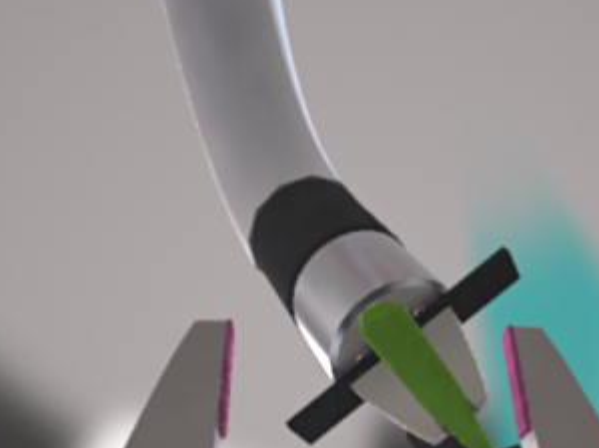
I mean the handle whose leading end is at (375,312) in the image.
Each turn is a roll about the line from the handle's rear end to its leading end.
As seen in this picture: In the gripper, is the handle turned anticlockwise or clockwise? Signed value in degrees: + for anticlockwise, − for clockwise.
-20
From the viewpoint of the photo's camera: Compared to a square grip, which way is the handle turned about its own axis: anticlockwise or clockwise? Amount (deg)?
clockwise, 20°
